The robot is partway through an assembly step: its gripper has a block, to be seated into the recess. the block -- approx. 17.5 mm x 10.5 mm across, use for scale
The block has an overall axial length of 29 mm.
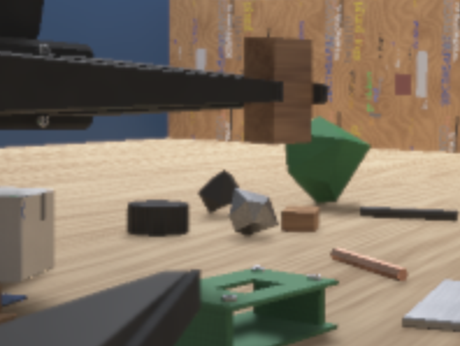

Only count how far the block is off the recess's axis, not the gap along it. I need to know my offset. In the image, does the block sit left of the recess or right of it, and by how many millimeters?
Right of it, 7.5 mm
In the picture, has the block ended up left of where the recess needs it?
No
